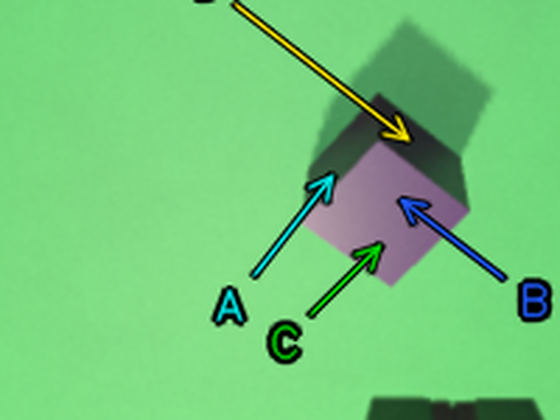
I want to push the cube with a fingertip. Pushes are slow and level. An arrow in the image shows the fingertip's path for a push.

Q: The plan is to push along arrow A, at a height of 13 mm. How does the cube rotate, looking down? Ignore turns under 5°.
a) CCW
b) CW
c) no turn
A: b
